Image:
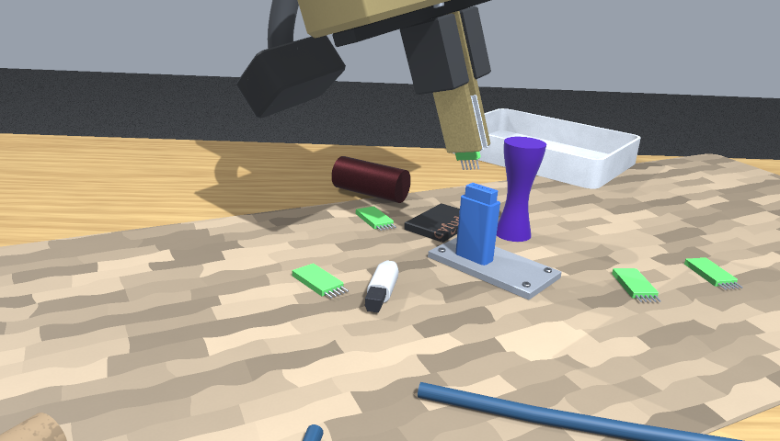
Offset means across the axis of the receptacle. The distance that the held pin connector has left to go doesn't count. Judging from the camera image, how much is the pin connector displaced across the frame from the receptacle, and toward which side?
6.8 mm toward the left
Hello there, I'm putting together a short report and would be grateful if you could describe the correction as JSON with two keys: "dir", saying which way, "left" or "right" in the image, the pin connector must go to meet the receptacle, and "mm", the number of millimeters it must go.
{"dir": "right", "mm": 6.8}
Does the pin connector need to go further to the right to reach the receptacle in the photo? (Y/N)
Y
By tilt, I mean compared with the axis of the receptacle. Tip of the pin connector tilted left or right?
Right
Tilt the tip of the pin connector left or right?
Left
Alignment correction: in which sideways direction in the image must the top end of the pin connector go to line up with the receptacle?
Right
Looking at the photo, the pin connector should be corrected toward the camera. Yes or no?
Yes
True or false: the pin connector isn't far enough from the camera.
False
